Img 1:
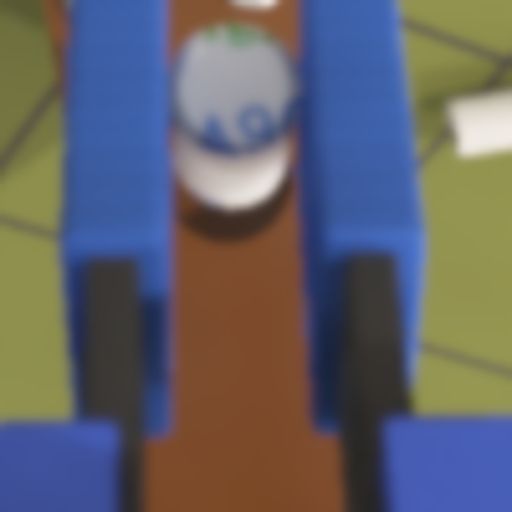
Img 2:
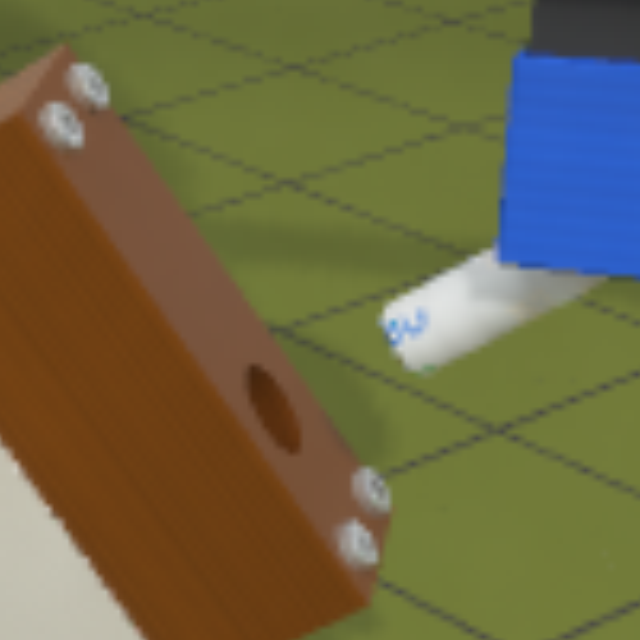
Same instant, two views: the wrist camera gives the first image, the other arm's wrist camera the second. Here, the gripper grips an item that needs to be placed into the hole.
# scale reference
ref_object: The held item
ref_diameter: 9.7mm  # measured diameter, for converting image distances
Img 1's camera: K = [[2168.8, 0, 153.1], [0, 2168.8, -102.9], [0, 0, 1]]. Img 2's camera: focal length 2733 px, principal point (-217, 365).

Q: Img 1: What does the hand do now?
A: It's lined up and straight, so slide it straight in.
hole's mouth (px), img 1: (226, 177)
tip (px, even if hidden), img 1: (229, 150)
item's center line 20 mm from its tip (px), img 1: (232, 116)
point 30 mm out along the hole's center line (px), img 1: (230, 132)
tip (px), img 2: (400, 343)
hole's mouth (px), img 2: (273, 409)
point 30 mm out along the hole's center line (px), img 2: (484, 297)
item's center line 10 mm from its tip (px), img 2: (471, 305)
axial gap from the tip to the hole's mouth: 18.3 mm
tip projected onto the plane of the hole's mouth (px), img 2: (274, 410)
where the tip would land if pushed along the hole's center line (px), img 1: (227, 176)
